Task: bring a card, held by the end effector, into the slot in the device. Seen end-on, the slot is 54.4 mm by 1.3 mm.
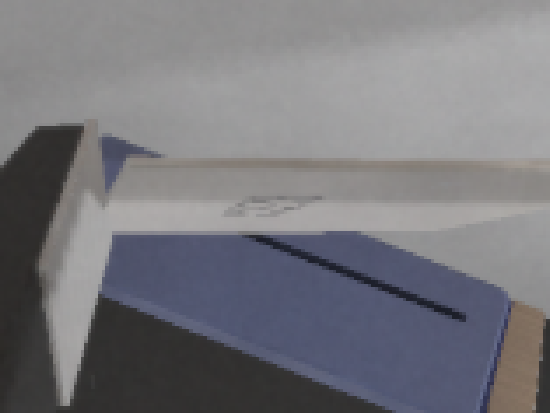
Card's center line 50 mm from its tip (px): (346, 201)

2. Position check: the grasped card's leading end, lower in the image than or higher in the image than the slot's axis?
Higher

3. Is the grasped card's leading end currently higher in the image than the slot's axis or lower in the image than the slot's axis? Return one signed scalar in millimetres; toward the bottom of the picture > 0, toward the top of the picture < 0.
-3.1

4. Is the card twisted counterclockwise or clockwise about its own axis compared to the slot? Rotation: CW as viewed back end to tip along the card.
Counterclockwise

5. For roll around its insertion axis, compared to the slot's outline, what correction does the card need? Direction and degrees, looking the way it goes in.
Clockwise 21.8°
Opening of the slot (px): (308, 256)
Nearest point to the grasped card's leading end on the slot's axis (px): (312, 250)

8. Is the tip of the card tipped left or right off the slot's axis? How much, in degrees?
Left, 7.9 deg

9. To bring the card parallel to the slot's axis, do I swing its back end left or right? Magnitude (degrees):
Left, 7.9 deg
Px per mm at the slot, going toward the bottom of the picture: 6.4

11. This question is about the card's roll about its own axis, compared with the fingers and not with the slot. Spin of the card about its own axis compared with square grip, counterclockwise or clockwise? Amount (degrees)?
Clockwise, 0.8 deg
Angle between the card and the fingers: 43.0 deg

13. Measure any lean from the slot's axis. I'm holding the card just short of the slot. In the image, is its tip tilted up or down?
Up

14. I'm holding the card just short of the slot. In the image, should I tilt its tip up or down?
Down
